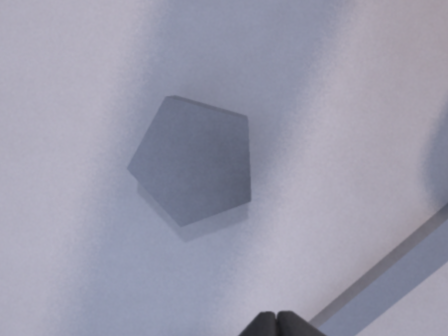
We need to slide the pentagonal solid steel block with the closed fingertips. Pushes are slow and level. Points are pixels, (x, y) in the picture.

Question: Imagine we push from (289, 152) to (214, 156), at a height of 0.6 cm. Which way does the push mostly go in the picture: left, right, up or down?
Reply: left

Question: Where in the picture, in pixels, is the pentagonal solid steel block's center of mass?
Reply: (197, 159)

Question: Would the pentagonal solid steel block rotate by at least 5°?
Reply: No.
